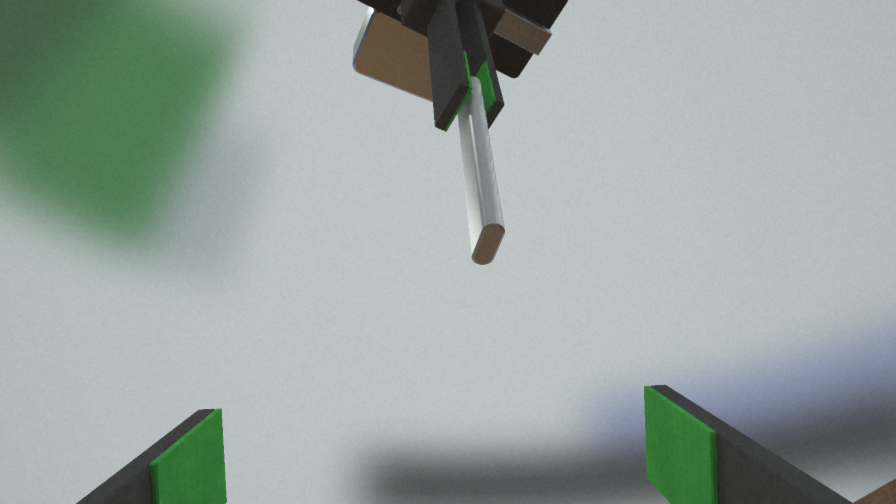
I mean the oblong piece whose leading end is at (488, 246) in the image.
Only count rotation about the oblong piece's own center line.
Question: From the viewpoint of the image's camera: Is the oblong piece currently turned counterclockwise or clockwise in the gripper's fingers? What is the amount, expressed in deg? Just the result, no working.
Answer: Counterclockwise, 14 degrees

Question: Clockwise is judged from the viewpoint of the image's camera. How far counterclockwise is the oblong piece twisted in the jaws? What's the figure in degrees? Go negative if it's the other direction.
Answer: 14
